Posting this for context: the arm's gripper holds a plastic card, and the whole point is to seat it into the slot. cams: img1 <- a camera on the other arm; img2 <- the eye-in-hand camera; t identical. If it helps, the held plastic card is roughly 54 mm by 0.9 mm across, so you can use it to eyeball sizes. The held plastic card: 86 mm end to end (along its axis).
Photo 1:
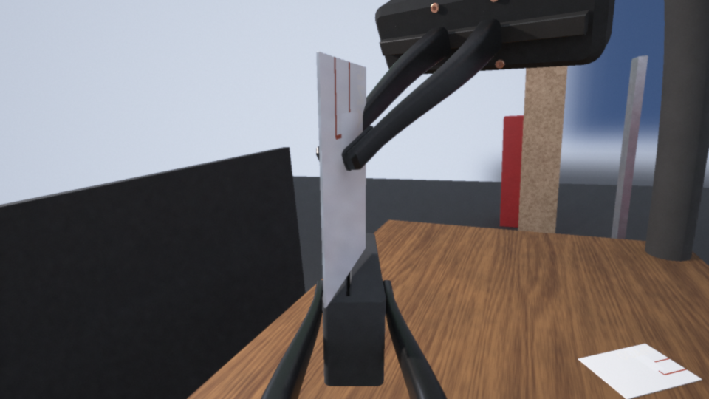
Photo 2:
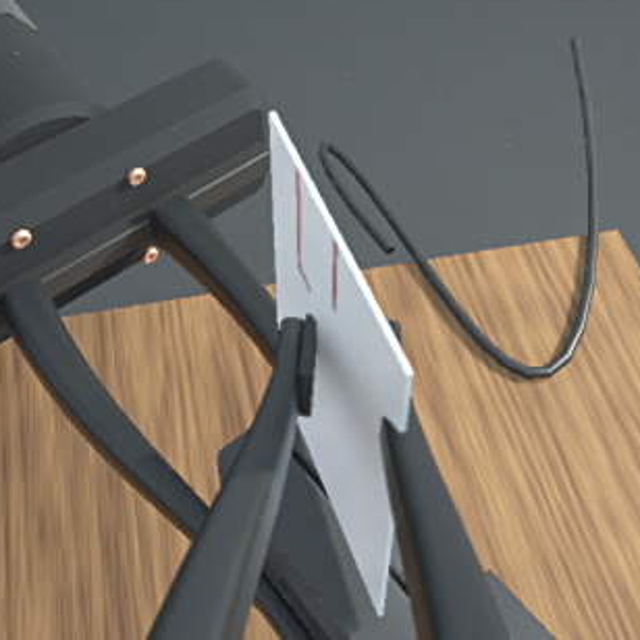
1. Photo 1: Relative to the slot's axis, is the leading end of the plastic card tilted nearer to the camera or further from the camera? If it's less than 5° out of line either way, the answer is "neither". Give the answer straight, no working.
neither
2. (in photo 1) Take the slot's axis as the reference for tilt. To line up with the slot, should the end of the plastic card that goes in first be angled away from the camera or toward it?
toward
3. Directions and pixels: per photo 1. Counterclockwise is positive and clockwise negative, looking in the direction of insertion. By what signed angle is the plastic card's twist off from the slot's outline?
-17°
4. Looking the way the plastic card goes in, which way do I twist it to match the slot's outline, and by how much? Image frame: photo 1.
Counterclockwise, 17°
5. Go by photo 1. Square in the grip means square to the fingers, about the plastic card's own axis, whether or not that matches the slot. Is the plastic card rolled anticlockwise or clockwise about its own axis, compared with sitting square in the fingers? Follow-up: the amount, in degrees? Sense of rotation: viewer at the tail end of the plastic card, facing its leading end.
anticlockwise, 24°
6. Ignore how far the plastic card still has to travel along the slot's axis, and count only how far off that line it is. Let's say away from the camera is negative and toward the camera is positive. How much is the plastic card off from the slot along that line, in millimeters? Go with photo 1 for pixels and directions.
+10.5 mm
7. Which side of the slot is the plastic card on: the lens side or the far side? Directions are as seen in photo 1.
the lens side
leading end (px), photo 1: [348, 273]
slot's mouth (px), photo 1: [348, 265]
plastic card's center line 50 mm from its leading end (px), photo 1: [347, 158]
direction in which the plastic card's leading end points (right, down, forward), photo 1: [0.00, 0.97, 0.26]
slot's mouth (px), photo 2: [358, 530]
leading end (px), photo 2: [327, 487]
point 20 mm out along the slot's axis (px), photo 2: [363, 488]
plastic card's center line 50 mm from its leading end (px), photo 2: [329, 356]
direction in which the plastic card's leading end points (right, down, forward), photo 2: [-0.03, 0.75, 0.66]
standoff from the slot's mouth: 1.1 mm
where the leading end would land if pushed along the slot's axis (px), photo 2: [326, 490]
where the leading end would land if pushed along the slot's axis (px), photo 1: [348, 275]
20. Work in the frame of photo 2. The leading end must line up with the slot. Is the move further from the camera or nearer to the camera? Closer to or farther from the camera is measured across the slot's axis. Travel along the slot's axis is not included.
nearer
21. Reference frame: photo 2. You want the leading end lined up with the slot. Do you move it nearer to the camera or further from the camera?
nearer
